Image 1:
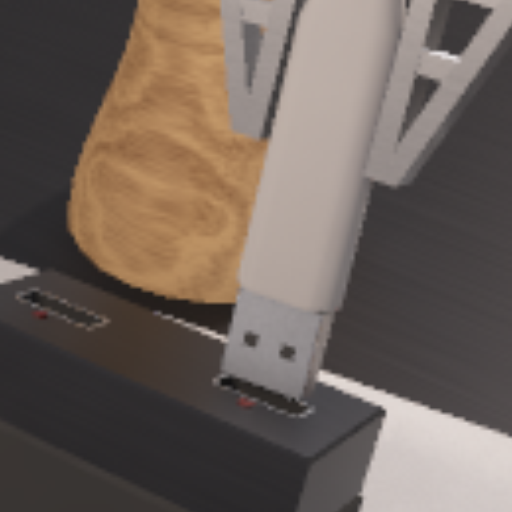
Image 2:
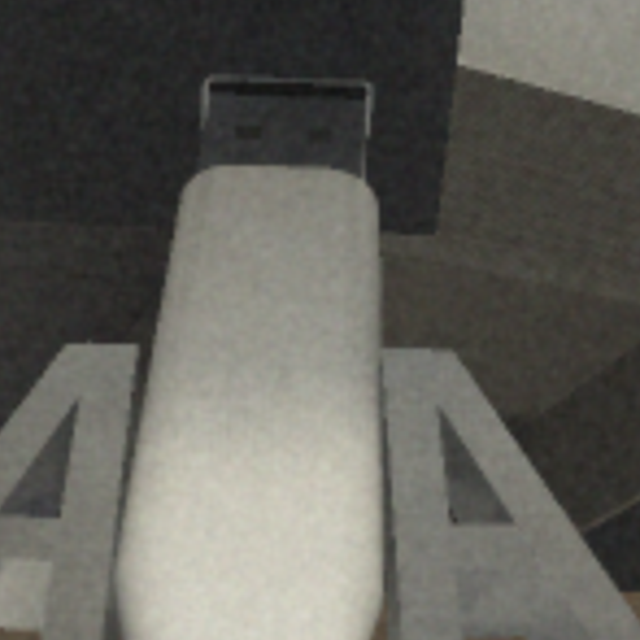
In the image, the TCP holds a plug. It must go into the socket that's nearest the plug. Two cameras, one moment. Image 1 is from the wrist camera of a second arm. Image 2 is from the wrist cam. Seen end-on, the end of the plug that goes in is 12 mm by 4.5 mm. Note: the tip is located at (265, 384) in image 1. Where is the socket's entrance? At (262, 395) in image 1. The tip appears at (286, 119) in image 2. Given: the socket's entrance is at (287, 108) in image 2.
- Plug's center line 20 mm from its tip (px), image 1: (302, 237)
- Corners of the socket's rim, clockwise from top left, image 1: (214, 382), (230, 373), (311, 408), (296, 417)
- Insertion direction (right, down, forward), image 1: [-0.22, 0.92, 0.33]
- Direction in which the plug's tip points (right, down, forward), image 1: [-0.21, 0.94, 0.27]
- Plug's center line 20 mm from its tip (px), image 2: (273, 277)
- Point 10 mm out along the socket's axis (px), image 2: (286, 185)
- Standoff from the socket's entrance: 1.6 mm
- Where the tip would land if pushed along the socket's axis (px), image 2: (287, 108)
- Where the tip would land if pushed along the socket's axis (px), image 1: (262, 395)
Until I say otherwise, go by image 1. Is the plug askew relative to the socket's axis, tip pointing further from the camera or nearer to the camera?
Nearer
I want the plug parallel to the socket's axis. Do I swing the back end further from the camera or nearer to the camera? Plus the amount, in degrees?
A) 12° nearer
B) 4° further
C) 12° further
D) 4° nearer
D
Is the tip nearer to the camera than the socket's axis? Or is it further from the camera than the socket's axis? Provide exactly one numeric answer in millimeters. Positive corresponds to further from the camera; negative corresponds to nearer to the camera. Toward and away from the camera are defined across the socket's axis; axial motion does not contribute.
0.0
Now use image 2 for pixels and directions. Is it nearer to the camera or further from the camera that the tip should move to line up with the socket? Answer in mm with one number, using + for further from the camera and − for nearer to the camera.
0.0
